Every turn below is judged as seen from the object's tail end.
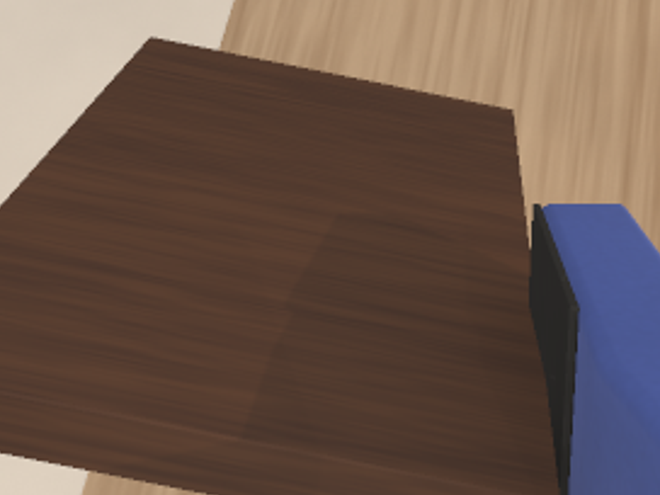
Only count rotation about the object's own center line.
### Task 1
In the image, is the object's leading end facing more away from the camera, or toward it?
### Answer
away

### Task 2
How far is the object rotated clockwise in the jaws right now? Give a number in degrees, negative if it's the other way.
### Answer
11

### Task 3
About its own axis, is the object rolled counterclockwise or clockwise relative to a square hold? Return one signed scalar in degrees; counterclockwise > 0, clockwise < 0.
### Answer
-11
